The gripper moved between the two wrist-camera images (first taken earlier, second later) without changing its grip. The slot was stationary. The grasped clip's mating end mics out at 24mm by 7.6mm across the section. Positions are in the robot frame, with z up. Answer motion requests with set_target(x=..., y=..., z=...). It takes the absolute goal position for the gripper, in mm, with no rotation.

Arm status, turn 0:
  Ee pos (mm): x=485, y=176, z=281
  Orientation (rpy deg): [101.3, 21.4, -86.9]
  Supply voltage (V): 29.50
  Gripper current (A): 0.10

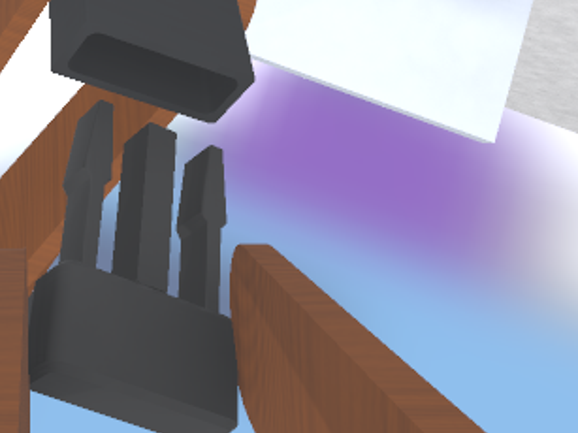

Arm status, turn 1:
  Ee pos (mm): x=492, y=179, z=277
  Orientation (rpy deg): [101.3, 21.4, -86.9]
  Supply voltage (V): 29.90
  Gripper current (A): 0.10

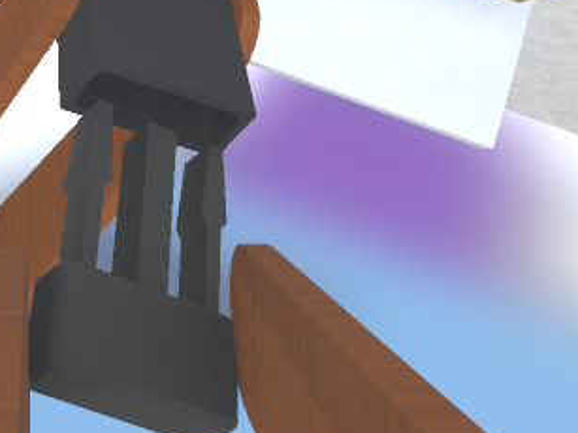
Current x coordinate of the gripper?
492

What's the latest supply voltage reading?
29.90 V

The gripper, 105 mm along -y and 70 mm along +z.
set_target(x=492, y=74, z=347)
